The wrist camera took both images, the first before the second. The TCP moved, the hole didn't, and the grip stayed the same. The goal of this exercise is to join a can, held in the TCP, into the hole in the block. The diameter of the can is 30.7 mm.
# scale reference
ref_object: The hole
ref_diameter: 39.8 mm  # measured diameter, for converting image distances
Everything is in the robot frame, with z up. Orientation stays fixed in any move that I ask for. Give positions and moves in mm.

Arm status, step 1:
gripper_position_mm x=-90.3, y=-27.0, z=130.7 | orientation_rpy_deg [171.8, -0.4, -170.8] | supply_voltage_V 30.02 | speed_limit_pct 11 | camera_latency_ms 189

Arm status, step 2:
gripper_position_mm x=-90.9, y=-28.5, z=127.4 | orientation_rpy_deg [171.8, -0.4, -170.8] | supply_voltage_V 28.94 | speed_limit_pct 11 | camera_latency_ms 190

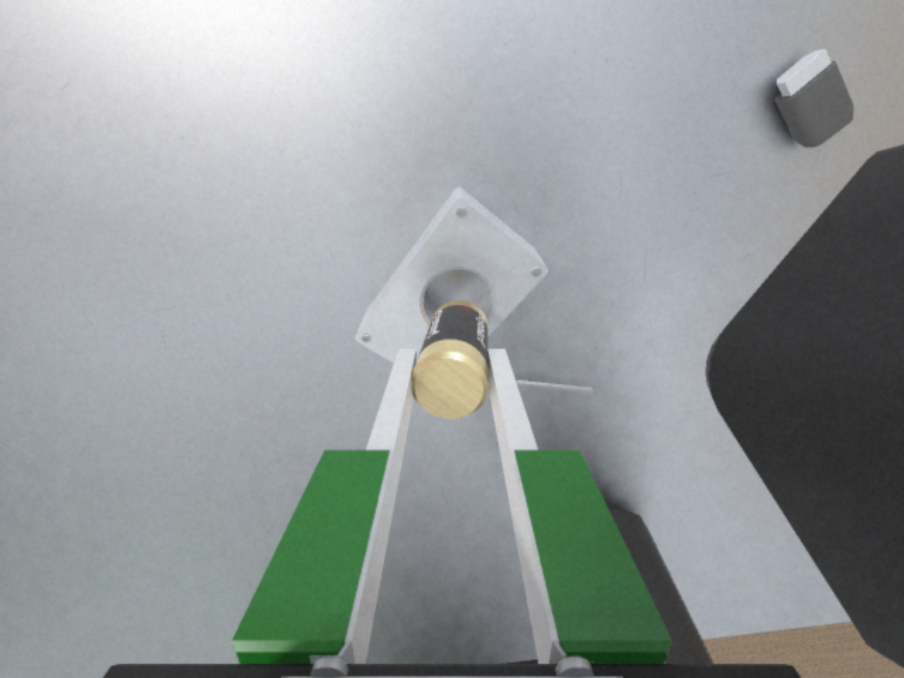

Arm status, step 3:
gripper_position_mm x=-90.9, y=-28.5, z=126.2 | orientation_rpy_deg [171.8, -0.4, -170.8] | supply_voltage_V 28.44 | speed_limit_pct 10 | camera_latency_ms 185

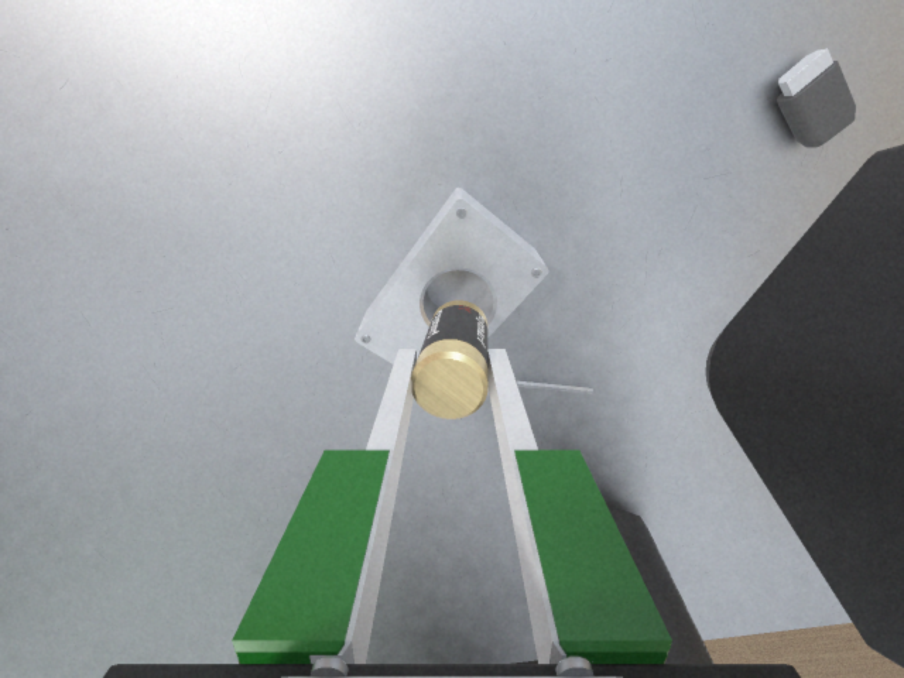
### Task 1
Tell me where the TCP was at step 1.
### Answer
x=-90.3, y=-27.0, z=130.7

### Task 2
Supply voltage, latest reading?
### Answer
28.44 V

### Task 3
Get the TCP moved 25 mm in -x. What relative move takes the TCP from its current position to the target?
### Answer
x=-25.0, y=0.0, z=0.0
